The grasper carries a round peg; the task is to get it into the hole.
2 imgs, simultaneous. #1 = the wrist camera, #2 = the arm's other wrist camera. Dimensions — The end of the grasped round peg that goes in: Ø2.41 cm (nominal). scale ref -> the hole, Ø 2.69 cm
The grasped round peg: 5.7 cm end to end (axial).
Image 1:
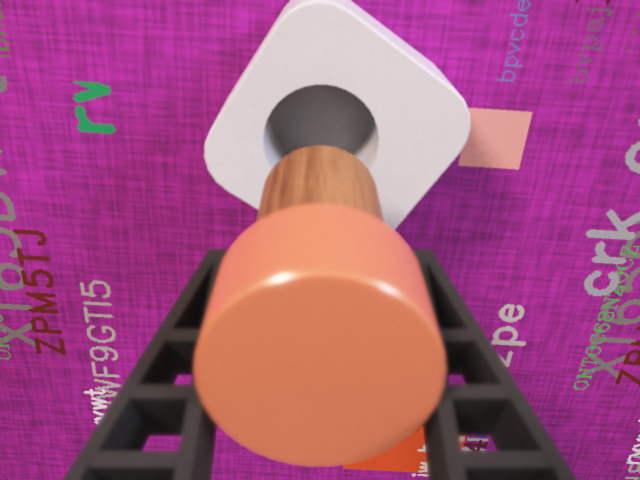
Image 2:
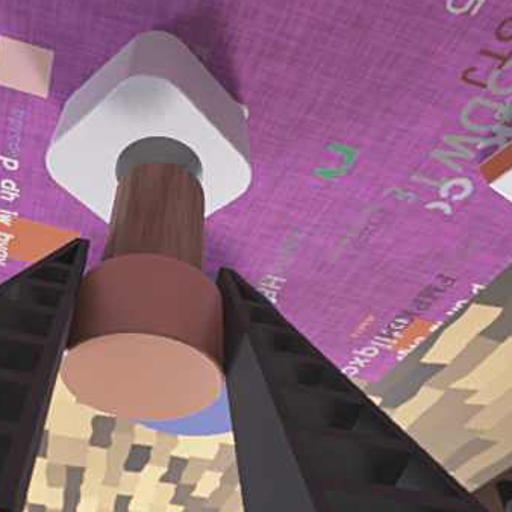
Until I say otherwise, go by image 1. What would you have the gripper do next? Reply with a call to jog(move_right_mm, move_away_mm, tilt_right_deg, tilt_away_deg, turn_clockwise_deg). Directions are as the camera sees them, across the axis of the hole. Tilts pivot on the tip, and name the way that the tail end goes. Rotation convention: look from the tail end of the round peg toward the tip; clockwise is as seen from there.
jog(0.2, -6.2, 0, 0, 0)
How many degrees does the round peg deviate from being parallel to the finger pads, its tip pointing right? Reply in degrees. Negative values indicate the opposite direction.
0
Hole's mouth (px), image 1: x=320, y=142
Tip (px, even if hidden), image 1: x=319, y=197
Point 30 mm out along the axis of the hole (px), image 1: x=321, y=194
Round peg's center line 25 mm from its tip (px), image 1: x=319, y=255
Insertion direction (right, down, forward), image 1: [0.00, -0.47, 0.88]
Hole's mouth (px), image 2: x=159, y=174
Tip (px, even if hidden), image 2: x=160, y=194
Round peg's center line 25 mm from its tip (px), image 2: x=153, y=261
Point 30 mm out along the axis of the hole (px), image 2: x=151, y=242
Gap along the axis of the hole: 17 mm
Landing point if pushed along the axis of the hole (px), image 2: x=164, y=157
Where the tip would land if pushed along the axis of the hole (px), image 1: x=319, y=167
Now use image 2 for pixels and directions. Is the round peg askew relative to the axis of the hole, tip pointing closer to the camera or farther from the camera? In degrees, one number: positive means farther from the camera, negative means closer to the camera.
0
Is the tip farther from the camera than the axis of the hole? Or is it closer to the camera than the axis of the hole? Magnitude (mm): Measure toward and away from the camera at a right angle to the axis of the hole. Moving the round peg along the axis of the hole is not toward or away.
6 mm closer
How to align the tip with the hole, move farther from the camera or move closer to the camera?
Farther
